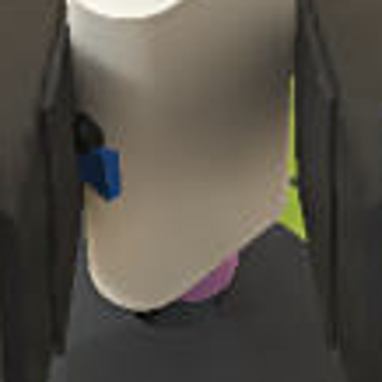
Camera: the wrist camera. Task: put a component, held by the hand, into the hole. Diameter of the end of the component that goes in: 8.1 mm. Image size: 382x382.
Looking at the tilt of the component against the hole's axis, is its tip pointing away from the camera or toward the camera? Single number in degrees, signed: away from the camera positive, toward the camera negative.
6

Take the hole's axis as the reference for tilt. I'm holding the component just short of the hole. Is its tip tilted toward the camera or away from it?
Away from the camera.

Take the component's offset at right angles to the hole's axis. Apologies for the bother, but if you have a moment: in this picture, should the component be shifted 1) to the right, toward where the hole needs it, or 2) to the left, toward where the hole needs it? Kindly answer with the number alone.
2

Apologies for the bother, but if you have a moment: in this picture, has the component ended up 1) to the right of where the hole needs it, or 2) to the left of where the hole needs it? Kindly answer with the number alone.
1

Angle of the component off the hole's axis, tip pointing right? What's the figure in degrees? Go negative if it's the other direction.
0
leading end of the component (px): (191, 264)
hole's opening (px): (173, 288)
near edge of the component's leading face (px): (192, 301)
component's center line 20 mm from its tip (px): (189, 116)
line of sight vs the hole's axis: 42 degrees
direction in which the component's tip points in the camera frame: [0.01, 0.78, 0.62]
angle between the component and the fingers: 63 degrees
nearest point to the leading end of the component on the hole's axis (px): (172, 262)
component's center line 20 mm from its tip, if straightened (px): (187, 96)
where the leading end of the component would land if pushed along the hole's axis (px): (191, 290)
